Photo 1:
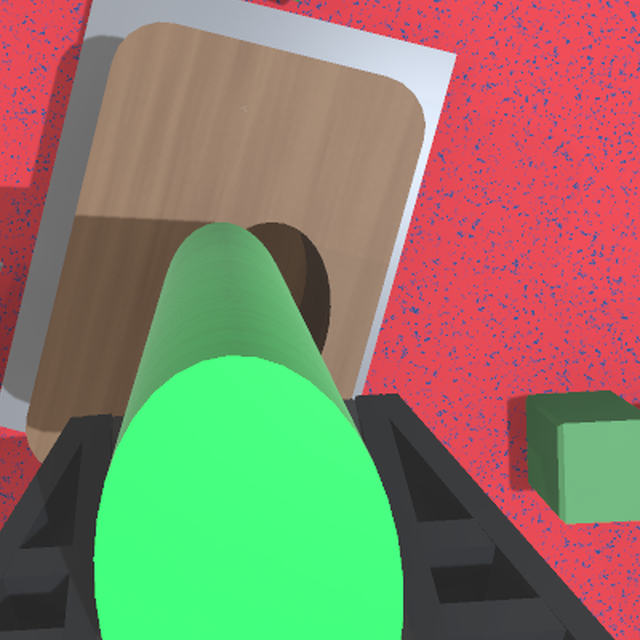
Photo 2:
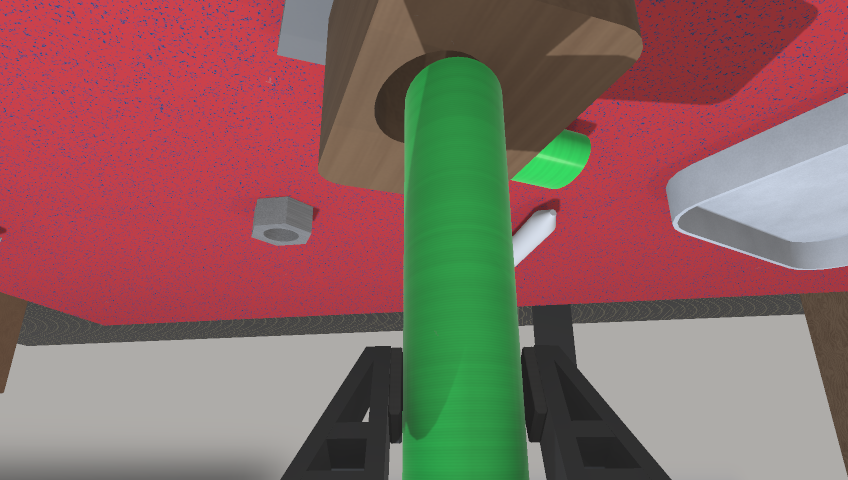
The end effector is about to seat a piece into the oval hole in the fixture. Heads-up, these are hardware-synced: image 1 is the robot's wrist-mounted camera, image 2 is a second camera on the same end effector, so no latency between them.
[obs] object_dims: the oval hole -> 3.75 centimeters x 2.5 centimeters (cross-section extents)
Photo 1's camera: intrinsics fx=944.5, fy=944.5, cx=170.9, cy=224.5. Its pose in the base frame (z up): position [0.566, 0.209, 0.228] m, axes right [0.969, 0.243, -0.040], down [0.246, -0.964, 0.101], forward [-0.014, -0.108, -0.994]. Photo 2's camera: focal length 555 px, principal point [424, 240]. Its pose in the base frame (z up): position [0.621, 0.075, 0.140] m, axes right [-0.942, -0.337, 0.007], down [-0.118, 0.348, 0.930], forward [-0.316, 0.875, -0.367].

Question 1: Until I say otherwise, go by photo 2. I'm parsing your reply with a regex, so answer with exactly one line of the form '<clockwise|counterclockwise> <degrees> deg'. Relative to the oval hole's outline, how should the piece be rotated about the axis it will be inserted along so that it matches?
clockwise 19 deg
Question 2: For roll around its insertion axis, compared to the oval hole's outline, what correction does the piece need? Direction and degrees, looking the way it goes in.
Clockwise 19°
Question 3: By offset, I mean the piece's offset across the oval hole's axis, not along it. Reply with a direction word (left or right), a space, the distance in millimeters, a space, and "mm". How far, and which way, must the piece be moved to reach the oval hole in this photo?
left 5.5 mm
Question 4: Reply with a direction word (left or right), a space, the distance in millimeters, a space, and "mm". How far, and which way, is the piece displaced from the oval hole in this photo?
right 5.5 mm
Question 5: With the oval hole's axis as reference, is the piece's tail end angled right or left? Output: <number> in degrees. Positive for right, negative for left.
0
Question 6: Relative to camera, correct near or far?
Near
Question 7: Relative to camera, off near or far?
Far
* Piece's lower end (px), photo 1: [225, 320]
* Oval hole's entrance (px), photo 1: [257, 325]
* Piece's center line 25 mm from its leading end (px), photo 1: [228, 353]
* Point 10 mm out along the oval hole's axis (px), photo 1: [260, 337]
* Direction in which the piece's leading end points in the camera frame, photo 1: [0.04, -0.10, 0.99]
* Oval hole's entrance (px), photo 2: [429, 103]
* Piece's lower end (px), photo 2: [453, 107]
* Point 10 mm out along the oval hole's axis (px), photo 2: [430, 140]
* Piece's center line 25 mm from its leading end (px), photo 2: [456, 202]
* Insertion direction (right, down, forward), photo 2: [-0.01, -0.93, 0.37]
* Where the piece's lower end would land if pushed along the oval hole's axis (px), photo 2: [453, 106]
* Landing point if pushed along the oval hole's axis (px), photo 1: [225, 320]
